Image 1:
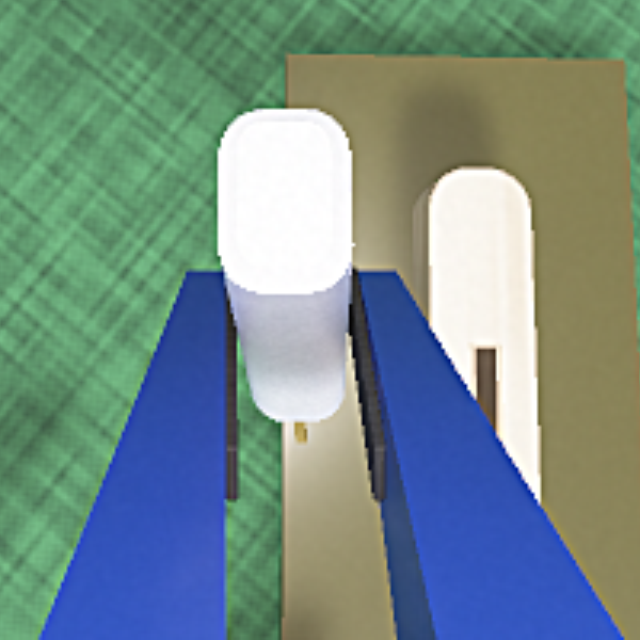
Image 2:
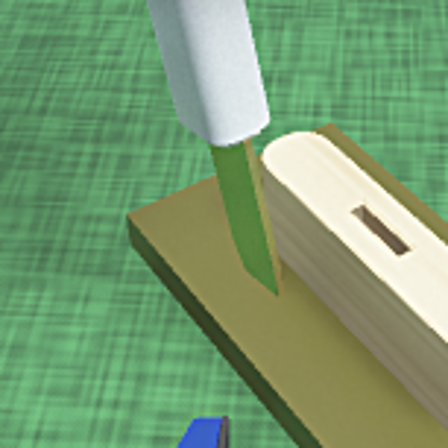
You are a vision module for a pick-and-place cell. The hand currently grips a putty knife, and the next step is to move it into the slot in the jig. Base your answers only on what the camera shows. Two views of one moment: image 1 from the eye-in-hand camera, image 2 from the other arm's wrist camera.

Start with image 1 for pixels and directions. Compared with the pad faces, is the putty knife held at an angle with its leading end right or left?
Right

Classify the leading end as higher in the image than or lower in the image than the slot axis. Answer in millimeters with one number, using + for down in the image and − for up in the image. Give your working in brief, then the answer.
Leading end at (301, 401), slot at (486, 402)
Gap along the axis ≈ 1.5 mm
Pushed straight in, it lands at (300, 401)
Its miss has a component of 1.5 px up in the image
Scale that way ≈ 6.34 px/mm
Offset = 1.5 / 6.34 = 0.2 mm
Answer: -0.2

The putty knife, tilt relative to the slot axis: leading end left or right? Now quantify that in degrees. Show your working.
Leading end at (301, 401)
50 mm back along its center line: (296, 338)
If it were straight, that would be at (318, 415)
The difference has a component of 20.5 px left
At about 7.32 px/mm, that's 20.5 / 7.32 = 2.8 mm
Its rear end leans asin(2.8 / 50) = 3° that way, so its leading end points right
Answer: Right, 3 degrees

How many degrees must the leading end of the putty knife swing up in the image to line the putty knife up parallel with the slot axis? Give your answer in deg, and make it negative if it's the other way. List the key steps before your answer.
Leading end at (301, 401)
50 mm back along its center line: (296, 338)
If it were straight, that would be at (318, 415)
The difference has a component of 76.3 px up in the image
At about 7.67 px/mm, that's 76.3 / 7.67 = 9.9 mm
Its rear end leans asin(9.9 / 50) = 11° that way, so its leading end points down in the image
Answer: 11

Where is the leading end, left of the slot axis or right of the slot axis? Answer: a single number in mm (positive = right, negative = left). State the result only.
-30.9

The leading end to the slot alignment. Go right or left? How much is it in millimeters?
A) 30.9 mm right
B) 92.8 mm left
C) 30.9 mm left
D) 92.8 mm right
A

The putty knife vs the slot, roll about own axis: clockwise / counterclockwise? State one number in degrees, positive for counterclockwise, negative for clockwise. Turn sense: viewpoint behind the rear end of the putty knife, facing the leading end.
1

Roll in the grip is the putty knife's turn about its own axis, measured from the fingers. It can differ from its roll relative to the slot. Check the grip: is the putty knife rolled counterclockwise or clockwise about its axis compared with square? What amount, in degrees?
0 degrees
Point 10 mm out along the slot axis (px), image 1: (496, 405)
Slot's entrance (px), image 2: (380, 227)
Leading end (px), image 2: (263, 283)
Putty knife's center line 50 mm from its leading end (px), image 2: (213, 74)
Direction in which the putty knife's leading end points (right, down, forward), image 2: [0.17, 0.84, 0.52]
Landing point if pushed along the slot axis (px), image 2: (263, 287)

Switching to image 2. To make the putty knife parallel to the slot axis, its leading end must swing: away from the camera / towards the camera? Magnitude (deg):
Away, 7 degrees

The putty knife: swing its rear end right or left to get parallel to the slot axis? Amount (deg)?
Right, 9 degrees

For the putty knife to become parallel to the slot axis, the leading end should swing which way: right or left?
Left
